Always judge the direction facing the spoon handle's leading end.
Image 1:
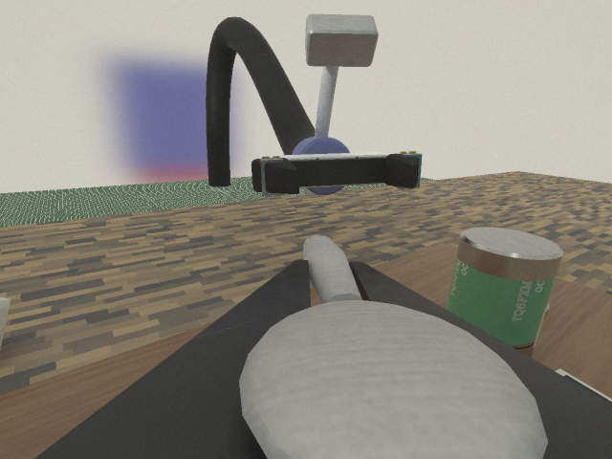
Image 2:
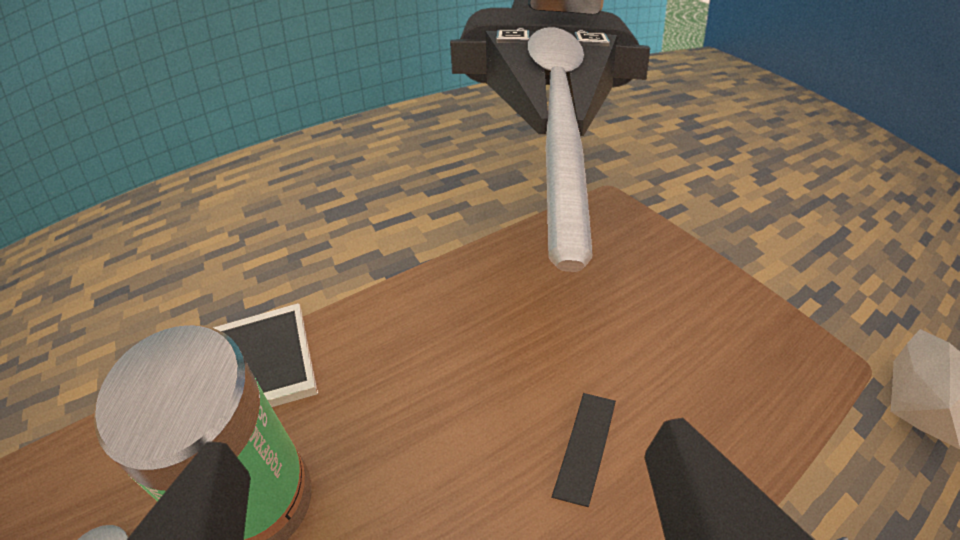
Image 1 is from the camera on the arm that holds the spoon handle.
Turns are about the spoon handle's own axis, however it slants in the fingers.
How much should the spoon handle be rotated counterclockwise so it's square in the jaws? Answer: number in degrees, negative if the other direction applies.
5
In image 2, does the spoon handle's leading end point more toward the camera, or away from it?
Toward
